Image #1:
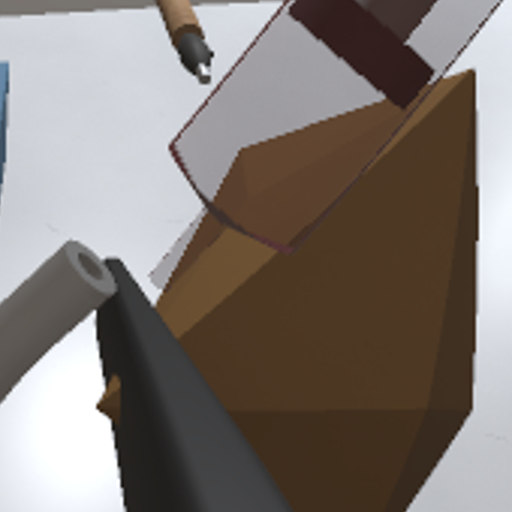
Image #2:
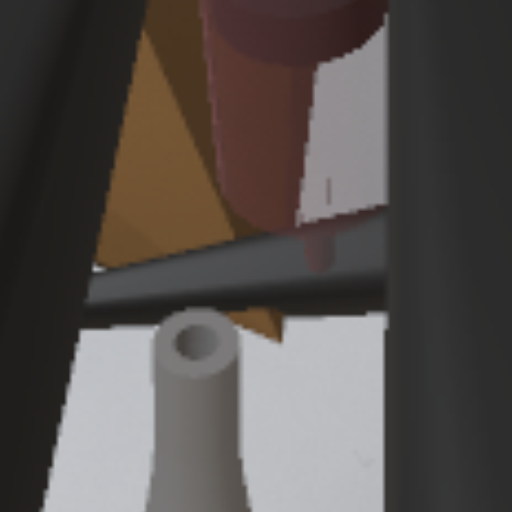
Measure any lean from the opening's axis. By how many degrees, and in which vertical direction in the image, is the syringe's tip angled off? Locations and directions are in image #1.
6° down
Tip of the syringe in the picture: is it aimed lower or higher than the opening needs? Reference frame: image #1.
lower
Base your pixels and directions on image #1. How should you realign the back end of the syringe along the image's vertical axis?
Tilt it down
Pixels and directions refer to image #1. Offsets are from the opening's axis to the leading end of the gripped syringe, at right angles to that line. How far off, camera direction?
11.4 mm too close to the camera.
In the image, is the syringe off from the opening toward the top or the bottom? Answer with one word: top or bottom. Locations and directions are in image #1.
bottom
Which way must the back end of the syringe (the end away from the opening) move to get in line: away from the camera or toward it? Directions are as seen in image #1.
Toward it
